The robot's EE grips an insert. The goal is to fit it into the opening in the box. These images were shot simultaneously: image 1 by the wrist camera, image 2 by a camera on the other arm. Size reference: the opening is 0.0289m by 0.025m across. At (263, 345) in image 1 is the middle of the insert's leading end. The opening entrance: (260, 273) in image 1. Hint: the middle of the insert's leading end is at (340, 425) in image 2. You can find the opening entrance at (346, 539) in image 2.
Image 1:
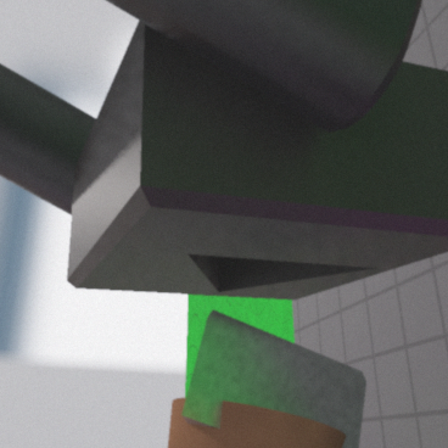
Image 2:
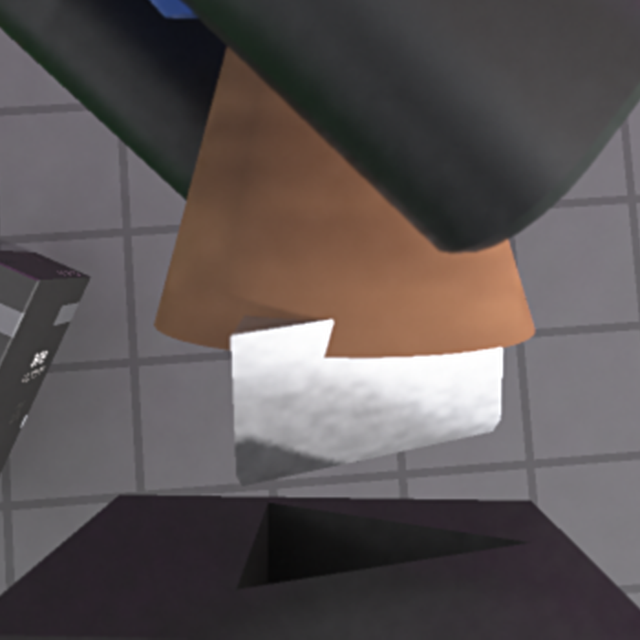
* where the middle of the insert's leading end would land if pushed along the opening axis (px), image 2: (341, 540)
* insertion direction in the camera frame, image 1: [-0.01, -0.92, 0.40]
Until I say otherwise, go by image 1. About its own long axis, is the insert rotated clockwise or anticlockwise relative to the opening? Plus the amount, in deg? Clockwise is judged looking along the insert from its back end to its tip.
clockwise, 5 deg
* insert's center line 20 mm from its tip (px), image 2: (338, 212)
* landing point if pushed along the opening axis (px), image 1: (259, 272)
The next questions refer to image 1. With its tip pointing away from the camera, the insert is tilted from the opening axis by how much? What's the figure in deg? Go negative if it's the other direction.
8
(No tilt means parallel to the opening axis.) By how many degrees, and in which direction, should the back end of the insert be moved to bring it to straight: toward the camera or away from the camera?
8°, away from the camera
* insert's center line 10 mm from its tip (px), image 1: (247, 420)
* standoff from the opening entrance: 10 mm
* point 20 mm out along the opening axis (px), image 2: (345, 318)
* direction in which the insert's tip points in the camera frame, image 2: [0.02, 0.98, 0.18]
